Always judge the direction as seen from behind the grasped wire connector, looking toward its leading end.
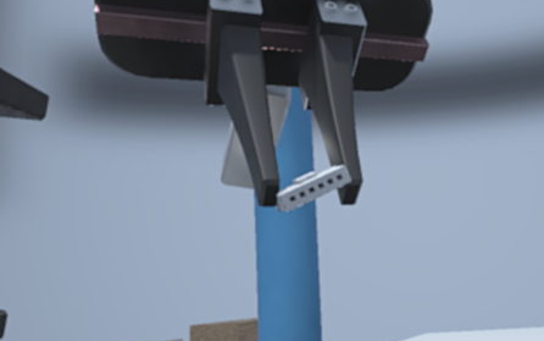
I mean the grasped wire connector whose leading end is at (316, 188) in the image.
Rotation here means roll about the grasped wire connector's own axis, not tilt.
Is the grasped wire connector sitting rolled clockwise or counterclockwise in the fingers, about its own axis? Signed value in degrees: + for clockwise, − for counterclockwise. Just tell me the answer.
25
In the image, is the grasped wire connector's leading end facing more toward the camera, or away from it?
toward
